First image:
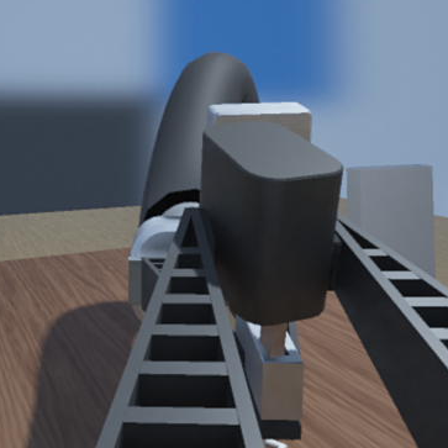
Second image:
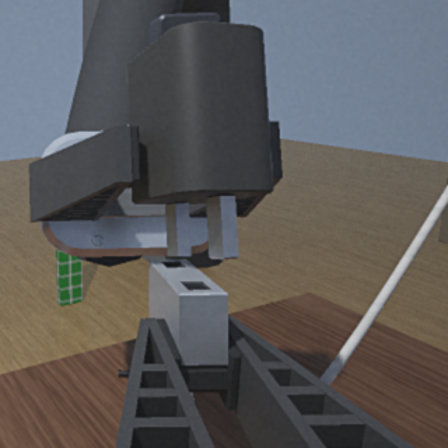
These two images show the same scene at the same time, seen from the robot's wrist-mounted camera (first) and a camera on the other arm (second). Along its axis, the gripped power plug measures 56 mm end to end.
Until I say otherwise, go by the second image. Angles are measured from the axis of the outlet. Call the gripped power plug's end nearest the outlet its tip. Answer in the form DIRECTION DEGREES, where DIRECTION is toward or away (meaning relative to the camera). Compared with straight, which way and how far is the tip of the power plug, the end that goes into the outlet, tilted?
toward 11

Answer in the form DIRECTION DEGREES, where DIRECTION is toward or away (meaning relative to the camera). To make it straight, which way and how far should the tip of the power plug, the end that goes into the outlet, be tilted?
away 11

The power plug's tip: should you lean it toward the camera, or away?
away

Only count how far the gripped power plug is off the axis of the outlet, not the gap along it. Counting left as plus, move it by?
4.0 mm

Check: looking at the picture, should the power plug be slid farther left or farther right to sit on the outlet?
Farther left

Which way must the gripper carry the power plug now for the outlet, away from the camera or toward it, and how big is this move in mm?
Toward the camera, 4.8 mm.

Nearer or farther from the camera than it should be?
farther

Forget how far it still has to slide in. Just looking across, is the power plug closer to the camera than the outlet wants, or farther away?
farther away

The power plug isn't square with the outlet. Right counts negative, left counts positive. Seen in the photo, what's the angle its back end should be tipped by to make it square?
-3°
